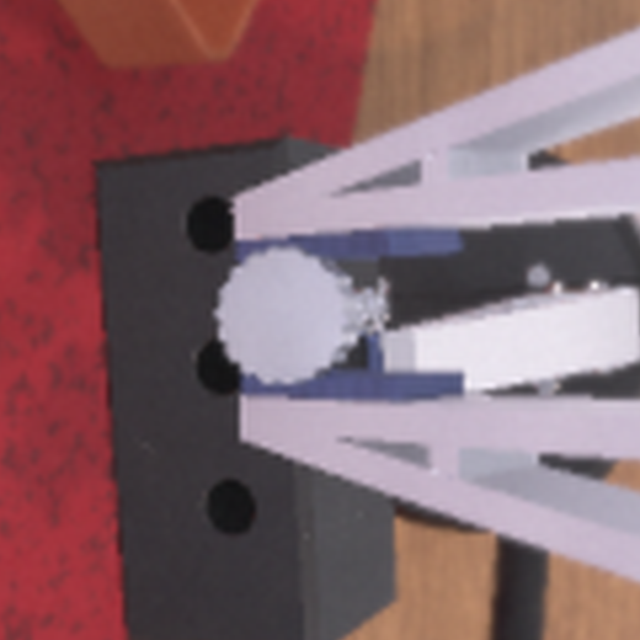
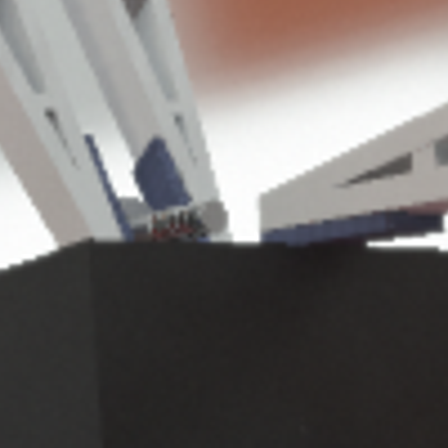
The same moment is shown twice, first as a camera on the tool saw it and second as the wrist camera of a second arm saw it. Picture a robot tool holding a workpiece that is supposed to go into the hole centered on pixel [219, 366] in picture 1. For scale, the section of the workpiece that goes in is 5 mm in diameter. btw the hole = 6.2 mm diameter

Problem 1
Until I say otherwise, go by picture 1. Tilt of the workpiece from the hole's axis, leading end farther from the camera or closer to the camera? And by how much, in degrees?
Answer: 3° farther
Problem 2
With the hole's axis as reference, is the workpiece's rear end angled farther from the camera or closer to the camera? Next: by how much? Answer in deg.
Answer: 3° closer
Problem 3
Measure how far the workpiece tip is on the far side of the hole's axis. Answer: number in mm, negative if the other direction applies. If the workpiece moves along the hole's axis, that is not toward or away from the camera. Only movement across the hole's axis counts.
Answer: -19.0
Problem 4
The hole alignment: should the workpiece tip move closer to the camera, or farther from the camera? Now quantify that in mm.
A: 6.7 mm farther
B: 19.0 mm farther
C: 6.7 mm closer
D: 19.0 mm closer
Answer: B
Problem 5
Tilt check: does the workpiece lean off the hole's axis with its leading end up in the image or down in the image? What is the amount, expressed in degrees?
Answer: 0°
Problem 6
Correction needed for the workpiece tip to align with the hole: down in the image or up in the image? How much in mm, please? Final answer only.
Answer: 4.1 mm down
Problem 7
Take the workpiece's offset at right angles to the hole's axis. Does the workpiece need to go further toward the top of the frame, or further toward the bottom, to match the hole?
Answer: Further toward the bottom
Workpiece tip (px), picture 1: x=365, y=310
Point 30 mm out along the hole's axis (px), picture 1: x=85, y=386
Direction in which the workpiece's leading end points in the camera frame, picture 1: [0.38, 0.04, 0.93]
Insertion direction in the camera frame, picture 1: [0.43, 0.03, 0.90]
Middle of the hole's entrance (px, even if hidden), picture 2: x=205, y=353
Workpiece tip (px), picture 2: x=214, y=216
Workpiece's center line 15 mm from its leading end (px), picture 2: x=156, y=228
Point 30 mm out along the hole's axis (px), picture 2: x=93, y=369
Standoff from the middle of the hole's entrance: 2.8 mm
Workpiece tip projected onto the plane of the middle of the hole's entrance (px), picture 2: x=226, y=212
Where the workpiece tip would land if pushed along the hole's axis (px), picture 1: x=374, y=309
